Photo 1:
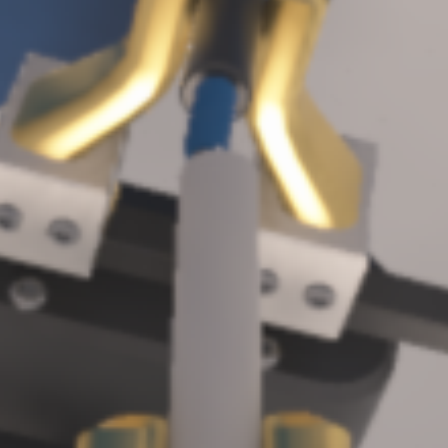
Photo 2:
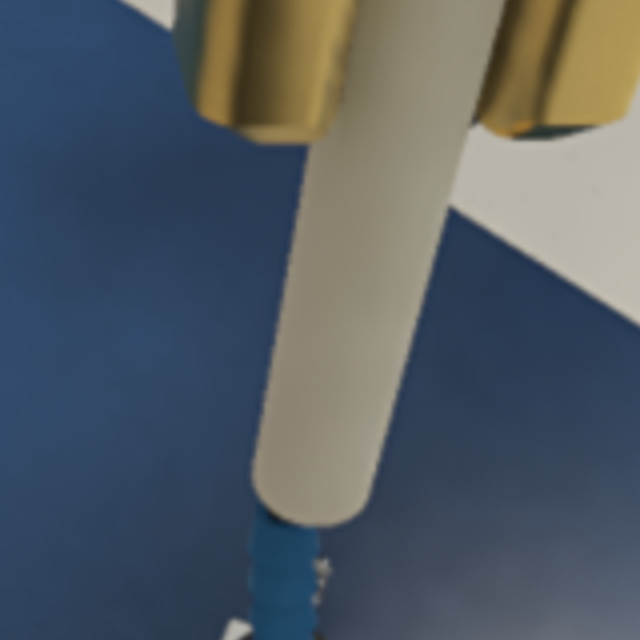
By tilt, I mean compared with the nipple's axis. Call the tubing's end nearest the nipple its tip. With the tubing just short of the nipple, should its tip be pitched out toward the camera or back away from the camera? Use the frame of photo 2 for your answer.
Out toward the camera
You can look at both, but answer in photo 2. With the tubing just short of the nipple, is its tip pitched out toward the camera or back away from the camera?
Back away from the camera
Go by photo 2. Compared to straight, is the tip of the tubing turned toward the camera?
No
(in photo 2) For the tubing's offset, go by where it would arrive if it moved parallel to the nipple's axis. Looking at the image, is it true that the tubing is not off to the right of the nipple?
No
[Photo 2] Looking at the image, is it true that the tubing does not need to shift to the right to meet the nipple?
Yes
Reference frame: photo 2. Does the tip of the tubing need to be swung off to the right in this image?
Yes.
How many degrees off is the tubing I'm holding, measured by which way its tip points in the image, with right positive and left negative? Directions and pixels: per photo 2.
-7°
